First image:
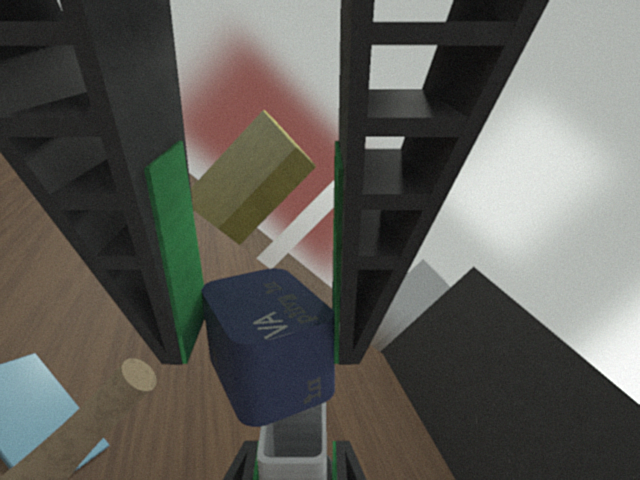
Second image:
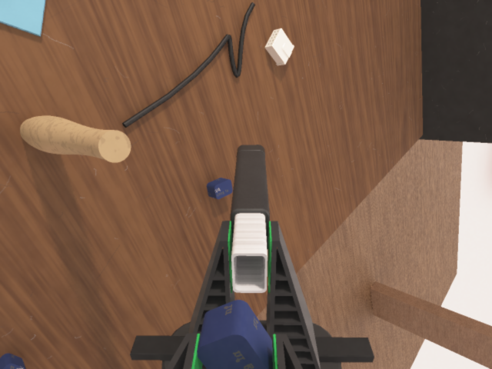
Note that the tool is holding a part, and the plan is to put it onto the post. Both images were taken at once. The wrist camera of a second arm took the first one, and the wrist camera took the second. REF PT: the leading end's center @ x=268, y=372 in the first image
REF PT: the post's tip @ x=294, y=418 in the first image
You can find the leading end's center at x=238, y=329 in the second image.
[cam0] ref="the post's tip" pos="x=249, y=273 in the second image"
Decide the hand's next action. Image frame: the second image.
Swing the part's rear end 7 degrees to the far side, pivoting on its leading end. Roll it 28 degrees clockwise, as seen from its rear end. Move the part 3 mm right and 6 mm to the near side. Then slide it straight on.
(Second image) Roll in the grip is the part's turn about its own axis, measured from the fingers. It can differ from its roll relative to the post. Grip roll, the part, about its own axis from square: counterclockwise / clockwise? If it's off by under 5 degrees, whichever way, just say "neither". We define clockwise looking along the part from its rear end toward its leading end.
counterclockwise
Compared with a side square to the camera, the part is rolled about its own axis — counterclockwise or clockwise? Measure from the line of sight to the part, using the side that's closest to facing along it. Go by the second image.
counterclockwise
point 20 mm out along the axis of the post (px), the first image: x=291, y=337
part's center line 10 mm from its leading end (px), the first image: x=264, y=318
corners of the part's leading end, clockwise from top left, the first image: x=205, y=352, x=285, y=329, x=343, y=397, x=244, y=435
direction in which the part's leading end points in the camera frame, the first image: [0.02, 0.94, 0.33]
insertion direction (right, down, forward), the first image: [0.00, 0.90, 0.44]
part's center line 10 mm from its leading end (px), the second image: x=236, y=356
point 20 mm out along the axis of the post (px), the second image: x=248, y=321
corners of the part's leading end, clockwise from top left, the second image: x=200, y=313, x=243, y=296, x=275, y=344, x=234, y=359
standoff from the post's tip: 18 mm
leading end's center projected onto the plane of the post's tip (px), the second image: x=240, y=286
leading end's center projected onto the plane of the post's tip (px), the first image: x=274, y=447
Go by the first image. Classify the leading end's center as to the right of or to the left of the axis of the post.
left
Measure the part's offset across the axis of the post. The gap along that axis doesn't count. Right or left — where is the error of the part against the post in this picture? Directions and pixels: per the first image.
Left
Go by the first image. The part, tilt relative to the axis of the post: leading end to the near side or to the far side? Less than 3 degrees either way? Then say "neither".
near side
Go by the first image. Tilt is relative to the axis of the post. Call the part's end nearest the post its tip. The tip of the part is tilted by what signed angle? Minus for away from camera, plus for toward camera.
+7°
